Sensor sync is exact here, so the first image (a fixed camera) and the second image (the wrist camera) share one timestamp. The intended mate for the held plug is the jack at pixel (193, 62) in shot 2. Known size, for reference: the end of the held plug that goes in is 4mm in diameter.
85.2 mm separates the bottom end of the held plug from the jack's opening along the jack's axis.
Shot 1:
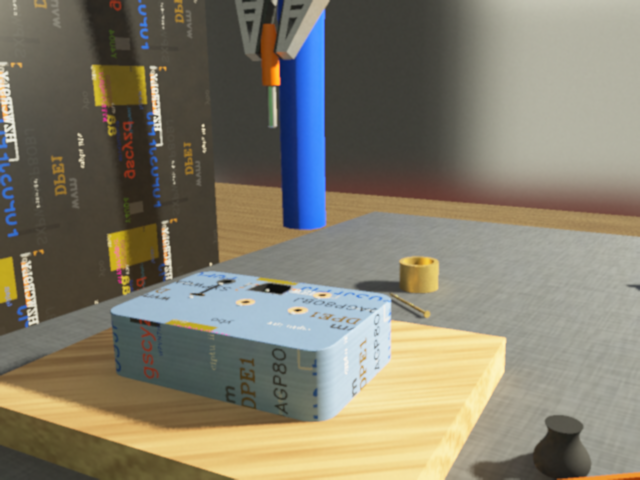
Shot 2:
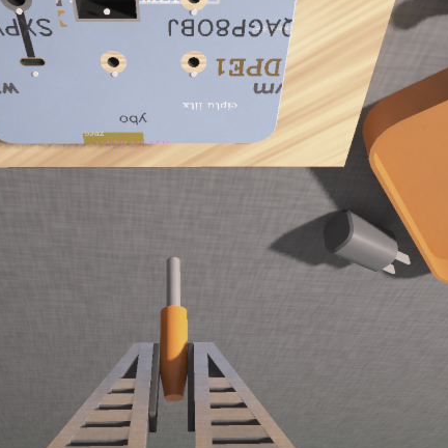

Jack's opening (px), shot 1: [297, 310]
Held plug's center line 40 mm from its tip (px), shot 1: [269, 32]
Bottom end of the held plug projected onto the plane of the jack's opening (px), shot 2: [174, 74]
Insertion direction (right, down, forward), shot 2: [-0.02, -0.83, 0.55]
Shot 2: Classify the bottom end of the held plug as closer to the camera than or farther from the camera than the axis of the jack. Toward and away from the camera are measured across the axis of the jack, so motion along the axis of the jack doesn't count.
Farther
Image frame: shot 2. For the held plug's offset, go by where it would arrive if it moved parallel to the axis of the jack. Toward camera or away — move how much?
5.6 mm toward the camera.
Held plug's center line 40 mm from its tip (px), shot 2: [173, 386]
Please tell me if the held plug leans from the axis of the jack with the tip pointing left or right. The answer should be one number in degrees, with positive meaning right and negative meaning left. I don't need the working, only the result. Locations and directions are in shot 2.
-1
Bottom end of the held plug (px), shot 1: [272, 127]
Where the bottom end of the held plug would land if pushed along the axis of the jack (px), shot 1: [278, 311]
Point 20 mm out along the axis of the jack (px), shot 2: [194, 98]
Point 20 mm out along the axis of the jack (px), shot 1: [296, 269]
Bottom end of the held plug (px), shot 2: [173, 259]
